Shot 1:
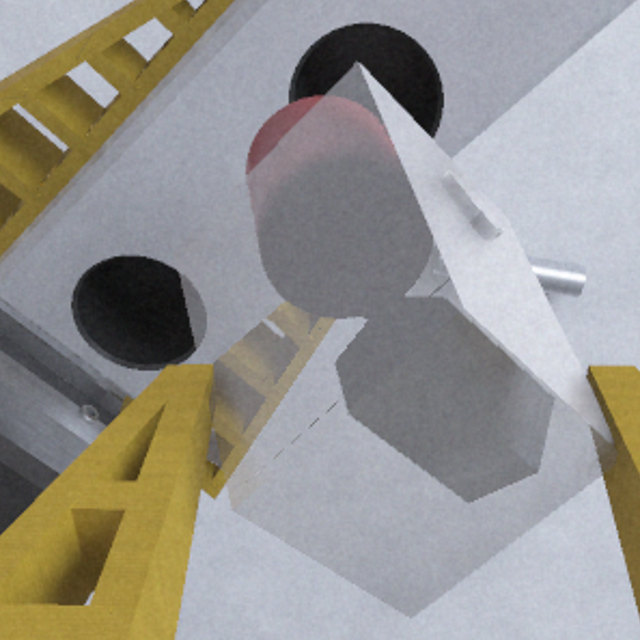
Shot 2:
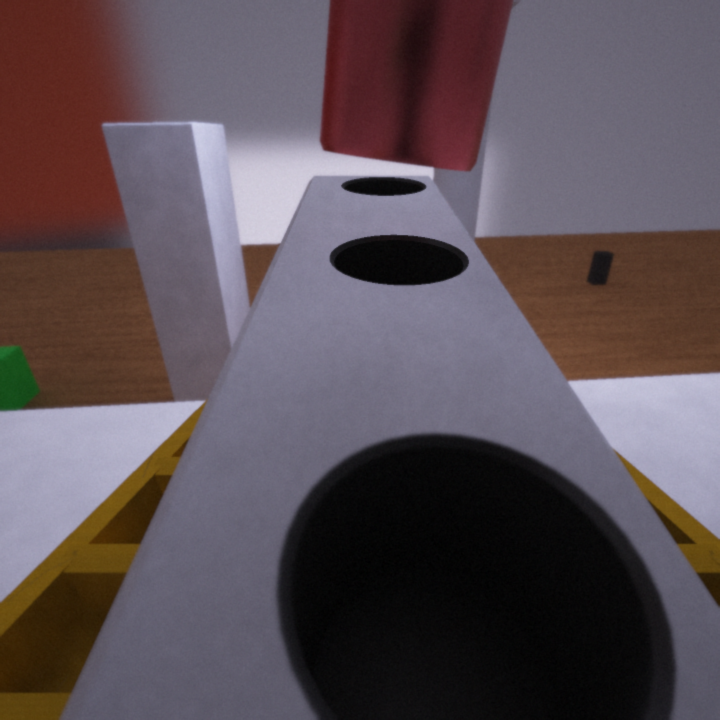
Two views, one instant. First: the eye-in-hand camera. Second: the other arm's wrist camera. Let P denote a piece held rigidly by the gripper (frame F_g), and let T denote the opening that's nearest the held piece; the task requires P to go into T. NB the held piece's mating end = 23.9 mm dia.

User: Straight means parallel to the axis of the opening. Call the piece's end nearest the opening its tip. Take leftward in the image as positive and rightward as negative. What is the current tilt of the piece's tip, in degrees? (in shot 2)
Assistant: 6.5°
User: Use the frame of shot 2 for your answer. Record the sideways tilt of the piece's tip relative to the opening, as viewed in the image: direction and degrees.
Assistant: Left, 6.5°
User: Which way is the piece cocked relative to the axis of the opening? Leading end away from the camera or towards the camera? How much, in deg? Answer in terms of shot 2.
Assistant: Towards, 7.8 degrees
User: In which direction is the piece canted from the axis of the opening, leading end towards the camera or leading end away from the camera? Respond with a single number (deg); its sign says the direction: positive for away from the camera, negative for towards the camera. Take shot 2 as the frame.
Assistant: -7.8
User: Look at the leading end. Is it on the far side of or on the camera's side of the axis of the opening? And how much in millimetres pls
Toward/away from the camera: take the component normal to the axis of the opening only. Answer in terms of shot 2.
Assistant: Camera's side, 8 mm
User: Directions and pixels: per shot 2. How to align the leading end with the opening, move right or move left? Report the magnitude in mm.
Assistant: Right, 1 mm
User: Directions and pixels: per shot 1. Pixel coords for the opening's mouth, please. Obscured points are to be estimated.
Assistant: (366, 104)
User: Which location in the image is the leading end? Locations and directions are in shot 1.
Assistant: (320, 168)
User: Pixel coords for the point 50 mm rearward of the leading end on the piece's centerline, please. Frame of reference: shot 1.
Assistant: (381, 336)
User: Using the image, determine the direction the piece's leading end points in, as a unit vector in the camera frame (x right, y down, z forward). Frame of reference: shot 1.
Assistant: [-0.17, -0.58, 0.80]
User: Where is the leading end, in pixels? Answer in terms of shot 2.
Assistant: (396, 160)
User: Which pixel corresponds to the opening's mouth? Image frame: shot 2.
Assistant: (398, 256)
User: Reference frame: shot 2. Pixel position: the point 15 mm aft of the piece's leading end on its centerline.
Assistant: (414, 40)
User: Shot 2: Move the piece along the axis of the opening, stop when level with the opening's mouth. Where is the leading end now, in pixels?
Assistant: (391, 273)
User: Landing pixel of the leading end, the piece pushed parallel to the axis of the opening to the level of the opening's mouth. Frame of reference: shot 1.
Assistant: (325, 128)
